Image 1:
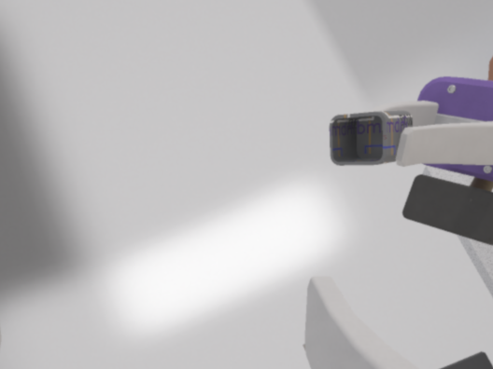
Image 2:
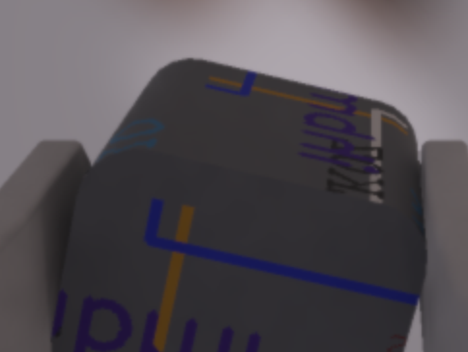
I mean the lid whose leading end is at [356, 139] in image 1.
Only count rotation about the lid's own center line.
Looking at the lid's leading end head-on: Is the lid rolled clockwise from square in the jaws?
No
